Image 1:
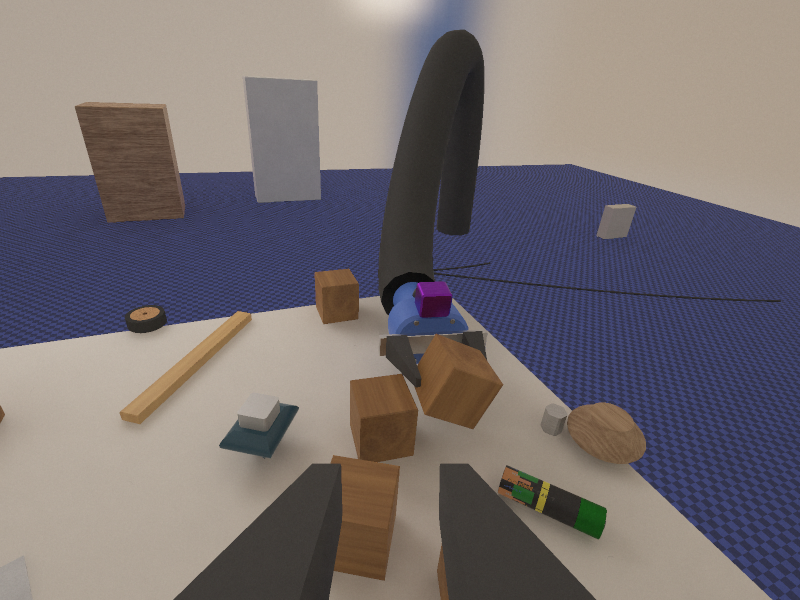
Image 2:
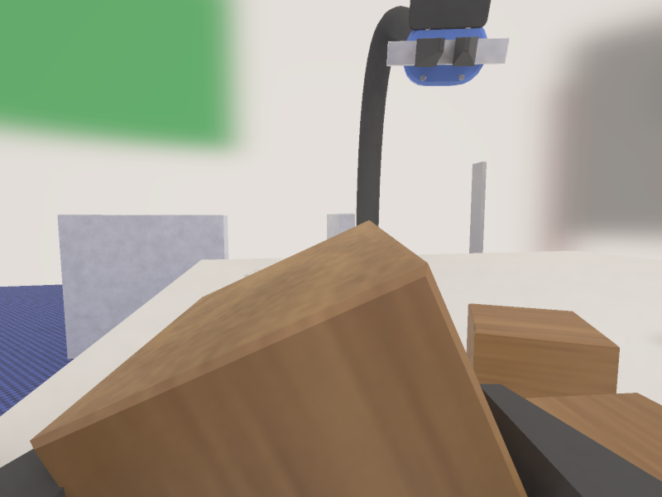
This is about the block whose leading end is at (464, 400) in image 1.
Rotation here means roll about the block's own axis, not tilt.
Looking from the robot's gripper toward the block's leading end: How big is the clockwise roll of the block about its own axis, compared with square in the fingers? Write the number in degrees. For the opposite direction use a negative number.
-25
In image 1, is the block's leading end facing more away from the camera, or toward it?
Toward
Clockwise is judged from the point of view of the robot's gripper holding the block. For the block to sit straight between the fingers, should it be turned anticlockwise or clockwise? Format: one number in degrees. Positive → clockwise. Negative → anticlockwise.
25
